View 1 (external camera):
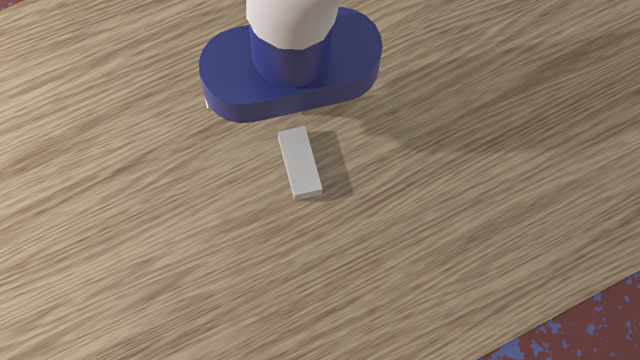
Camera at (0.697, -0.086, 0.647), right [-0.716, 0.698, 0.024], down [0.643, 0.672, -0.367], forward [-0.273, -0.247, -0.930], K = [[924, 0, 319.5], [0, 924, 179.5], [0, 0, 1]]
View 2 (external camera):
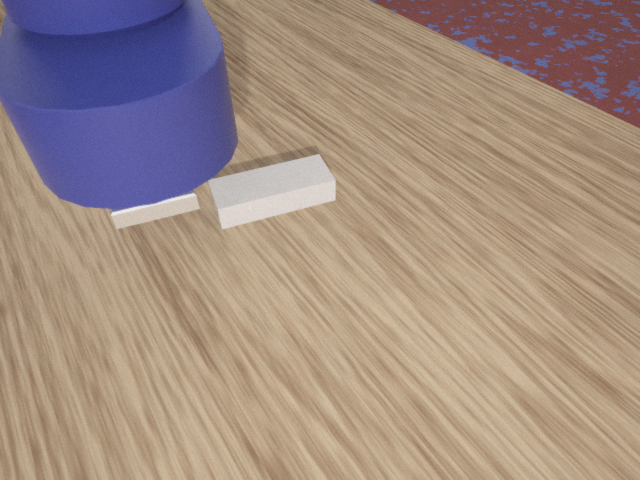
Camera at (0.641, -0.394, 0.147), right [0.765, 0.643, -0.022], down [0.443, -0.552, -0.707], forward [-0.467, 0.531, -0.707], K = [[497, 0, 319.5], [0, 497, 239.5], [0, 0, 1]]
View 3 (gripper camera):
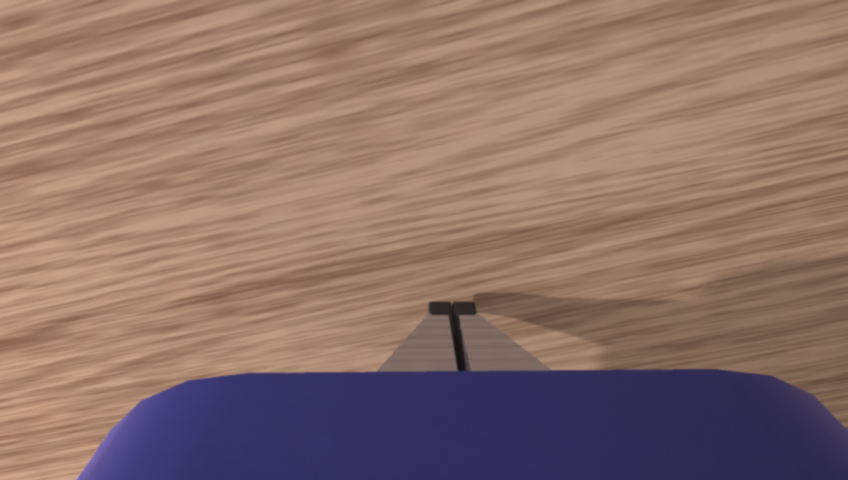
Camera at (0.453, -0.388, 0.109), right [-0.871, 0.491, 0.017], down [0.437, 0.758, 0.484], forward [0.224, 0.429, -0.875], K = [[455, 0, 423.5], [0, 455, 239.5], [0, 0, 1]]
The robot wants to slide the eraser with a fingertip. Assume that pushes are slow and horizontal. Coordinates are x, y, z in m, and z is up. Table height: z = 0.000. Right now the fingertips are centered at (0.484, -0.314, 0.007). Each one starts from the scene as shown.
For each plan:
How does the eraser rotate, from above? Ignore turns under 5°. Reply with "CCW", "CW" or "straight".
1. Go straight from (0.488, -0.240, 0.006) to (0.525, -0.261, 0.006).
CW
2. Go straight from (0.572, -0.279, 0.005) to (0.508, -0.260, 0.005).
CCW
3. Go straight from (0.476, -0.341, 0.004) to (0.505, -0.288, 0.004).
straight
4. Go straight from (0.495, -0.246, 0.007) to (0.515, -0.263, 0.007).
CW
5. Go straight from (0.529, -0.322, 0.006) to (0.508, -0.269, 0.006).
CW
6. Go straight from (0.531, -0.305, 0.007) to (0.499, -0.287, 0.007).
CW
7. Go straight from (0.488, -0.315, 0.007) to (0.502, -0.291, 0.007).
straight
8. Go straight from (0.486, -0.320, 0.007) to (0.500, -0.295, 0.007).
straight
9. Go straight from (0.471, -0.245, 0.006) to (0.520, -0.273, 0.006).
CW
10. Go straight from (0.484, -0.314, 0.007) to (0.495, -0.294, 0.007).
straight
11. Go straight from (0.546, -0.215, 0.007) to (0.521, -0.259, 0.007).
straight
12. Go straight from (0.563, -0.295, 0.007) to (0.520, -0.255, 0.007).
CCW
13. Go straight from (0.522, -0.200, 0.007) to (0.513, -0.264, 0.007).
straight
